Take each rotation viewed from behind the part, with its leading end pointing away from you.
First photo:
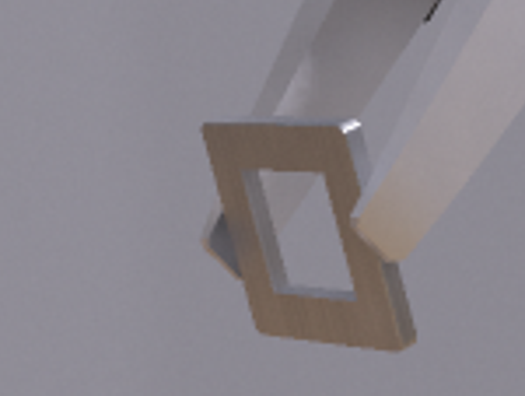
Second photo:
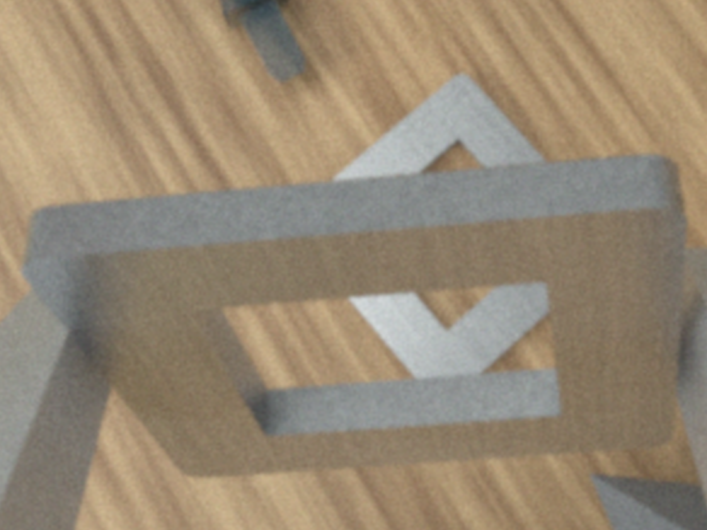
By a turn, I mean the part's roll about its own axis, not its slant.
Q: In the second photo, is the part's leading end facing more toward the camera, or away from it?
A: Away

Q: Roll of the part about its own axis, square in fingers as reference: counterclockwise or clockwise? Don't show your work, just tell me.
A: Counterclockwise

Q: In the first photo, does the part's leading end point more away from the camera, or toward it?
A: Toward
